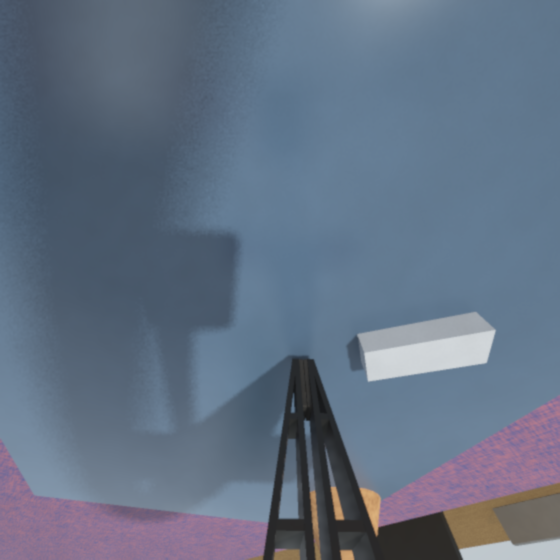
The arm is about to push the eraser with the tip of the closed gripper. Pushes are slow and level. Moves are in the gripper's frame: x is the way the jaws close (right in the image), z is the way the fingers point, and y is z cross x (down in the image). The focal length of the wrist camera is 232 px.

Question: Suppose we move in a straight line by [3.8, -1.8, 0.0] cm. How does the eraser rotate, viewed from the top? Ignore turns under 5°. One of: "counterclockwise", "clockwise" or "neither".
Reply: clockwise

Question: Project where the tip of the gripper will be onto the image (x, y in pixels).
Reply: [386, 342]

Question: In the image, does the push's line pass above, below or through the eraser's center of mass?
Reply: Above it

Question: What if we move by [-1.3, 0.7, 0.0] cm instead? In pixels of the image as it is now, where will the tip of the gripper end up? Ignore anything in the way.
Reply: [276, 373]
